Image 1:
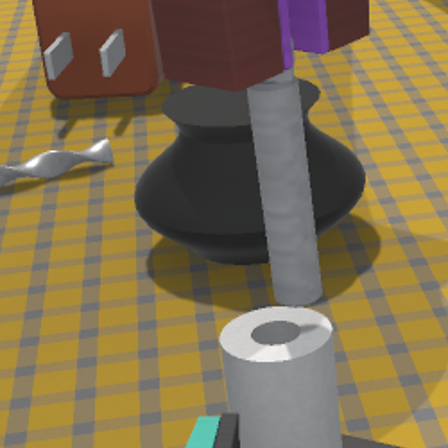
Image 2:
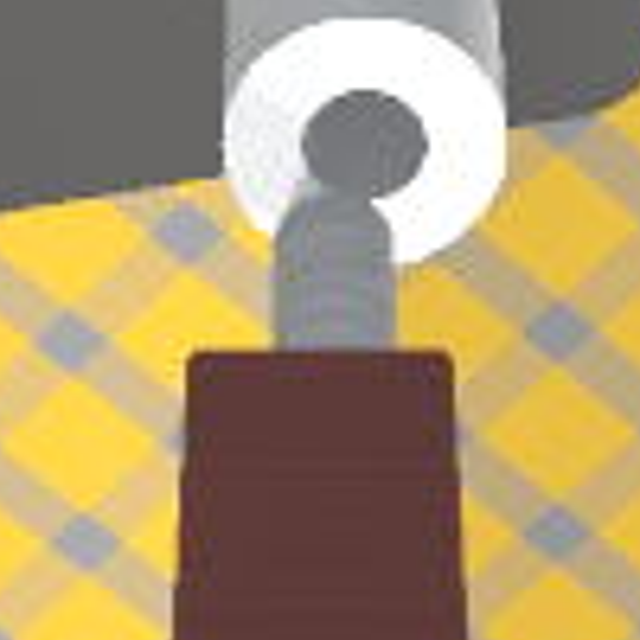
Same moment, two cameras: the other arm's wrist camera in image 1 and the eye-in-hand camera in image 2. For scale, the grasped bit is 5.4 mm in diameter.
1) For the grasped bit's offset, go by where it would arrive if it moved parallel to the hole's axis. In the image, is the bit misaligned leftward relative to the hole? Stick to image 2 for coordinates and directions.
Yes
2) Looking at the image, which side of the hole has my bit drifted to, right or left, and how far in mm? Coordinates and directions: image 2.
Left, 1.4 mm
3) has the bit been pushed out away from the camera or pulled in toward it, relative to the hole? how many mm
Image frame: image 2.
pushed out away from the camera, 2.9 mm
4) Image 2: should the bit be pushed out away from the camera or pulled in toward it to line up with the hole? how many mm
pulled in toward the camera, 2.9 mm
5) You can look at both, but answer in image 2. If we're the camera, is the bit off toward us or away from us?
away from us
